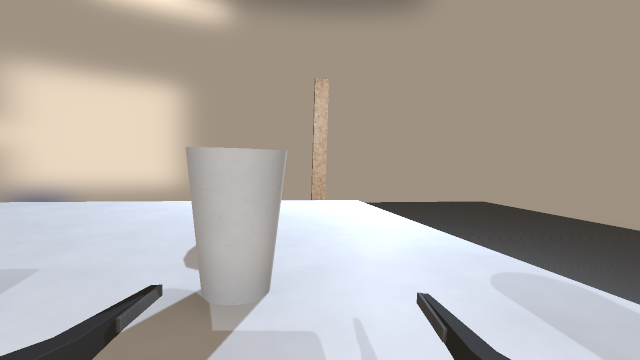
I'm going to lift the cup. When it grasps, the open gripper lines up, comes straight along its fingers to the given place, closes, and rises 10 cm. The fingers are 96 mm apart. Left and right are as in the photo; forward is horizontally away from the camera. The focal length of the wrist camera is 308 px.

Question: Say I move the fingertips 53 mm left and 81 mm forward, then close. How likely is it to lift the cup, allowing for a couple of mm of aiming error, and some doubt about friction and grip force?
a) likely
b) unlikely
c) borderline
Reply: b

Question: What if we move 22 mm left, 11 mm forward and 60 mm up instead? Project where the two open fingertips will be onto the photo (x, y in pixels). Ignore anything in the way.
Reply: [122, 131] and [362, 138]

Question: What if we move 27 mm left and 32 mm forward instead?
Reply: [141, 259] and [340, 265]
